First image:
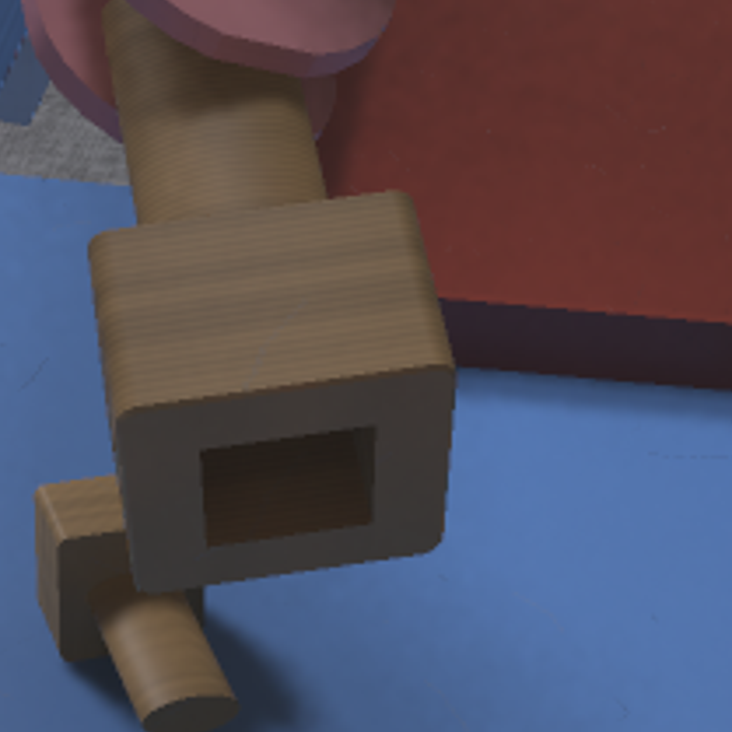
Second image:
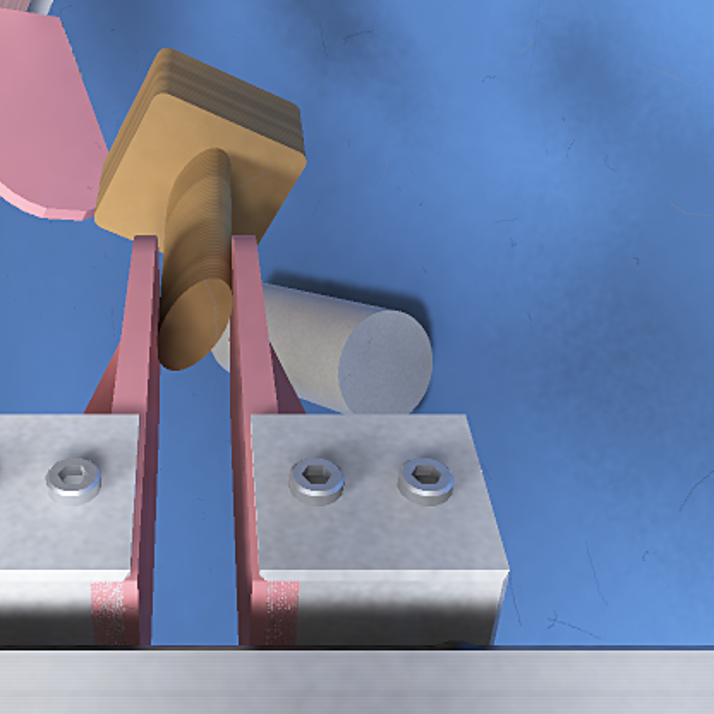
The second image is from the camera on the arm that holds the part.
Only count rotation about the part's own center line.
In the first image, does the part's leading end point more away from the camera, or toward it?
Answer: Toward

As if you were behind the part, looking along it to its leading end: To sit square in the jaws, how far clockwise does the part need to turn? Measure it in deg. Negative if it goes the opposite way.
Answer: -26
